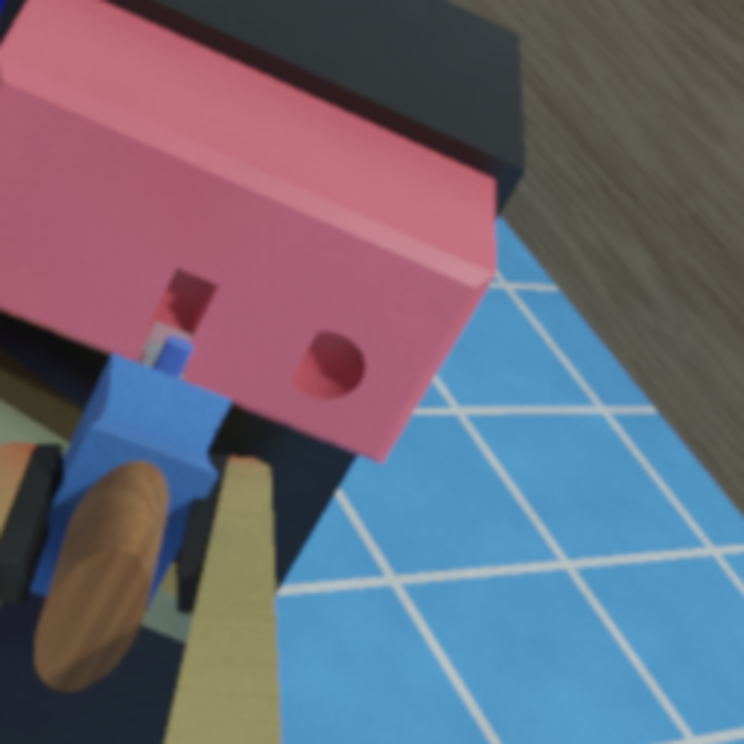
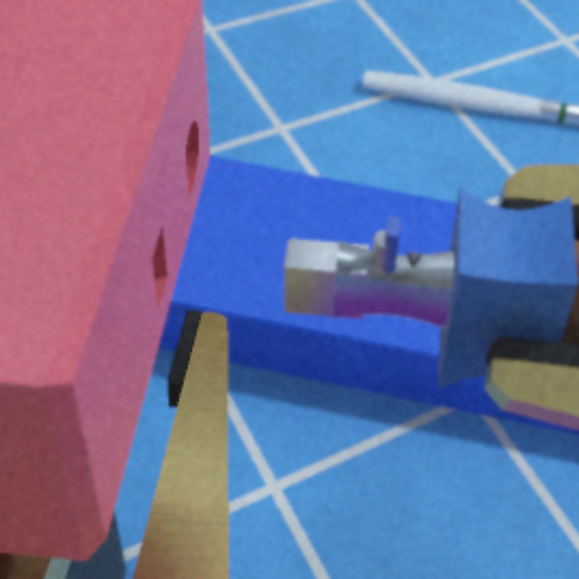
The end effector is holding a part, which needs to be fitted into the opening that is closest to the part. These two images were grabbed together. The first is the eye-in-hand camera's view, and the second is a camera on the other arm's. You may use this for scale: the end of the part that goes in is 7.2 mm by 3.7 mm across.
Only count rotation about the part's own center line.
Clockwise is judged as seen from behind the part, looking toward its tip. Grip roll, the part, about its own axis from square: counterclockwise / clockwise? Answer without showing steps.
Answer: Clockwise
